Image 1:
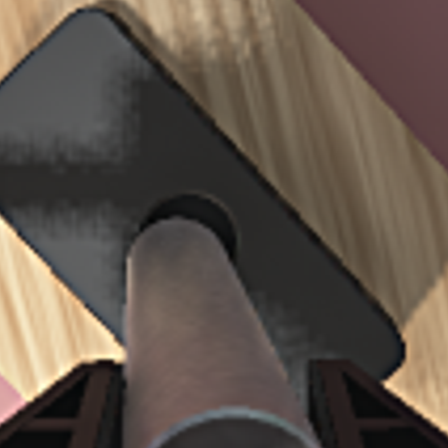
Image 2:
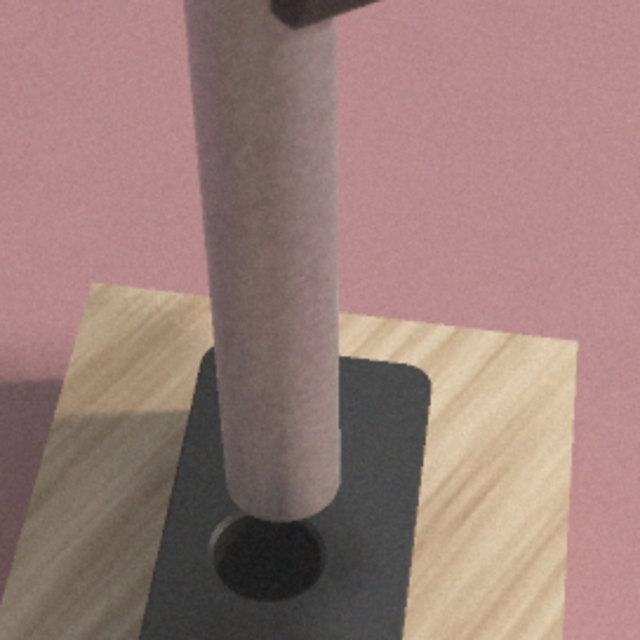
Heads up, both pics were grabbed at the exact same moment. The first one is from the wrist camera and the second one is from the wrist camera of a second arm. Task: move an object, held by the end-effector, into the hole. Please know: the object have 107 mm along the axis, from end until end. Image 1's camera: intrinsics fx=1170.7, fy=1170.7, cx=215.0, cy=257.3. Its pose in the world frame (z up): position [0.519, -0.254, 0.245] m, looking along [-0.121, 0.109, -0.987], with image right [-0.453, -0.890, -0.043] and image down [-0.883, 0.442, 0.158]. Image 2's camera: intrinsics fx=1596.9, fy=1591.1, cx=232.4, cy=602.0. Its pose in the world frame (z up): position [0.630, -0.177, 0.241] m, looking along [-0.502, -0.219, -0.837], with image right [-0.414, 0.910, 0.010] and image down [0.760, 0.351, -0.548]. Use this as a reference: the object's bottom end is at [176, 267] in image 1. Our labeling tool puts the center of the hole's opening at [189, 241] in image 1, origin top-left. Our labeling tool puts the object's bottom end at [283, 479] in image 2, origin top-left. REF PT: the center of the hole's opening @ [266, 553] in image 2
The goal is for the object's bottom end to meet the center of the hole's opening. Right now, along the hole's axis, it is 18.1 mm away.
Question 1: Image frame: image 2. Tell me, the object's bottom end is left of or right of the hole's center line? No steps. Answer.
Right
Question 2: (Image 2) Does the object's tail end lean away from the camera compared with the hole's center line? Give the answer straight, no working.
Yes
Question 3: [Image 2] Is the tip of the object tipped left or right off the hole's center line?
Right
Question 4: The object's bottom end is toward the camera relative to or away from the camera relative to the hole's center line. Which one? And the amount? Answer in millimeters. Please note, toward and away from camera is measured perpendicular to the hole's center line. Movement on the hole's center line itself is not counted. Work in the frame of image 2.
Away, 0.5 mm
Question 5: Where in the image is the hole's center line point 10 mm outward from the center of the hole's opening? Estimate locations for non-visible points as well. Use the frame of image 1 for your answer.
[185, 250]
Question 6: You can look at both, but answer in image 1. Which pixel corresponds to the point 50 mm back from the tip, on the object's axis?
[192, 338]
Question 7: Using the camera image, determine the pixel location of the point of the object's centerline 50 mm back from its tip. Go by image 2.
[269, 196]
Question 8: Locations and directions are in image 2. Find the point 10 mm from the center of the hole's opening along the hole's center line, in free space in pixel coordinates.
[268, 514]
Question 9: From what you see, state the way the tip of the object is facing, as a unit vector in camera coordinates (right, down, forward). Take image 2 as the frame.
[0.06, 0.62, 0.78]
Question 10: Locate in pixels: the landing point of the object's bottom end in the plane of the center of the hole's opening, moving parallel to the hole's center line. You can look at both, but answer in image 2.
[278, 551]
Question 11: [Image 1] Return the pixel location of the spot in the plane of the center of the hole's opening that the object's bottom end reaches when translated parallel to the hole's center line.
[184, 251]
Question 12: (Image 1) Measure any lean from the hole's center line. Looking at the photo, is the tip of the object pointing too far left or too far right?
It's pointing too far left.
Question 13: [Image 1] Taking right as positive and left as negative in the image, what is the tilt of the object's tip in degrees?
-6°
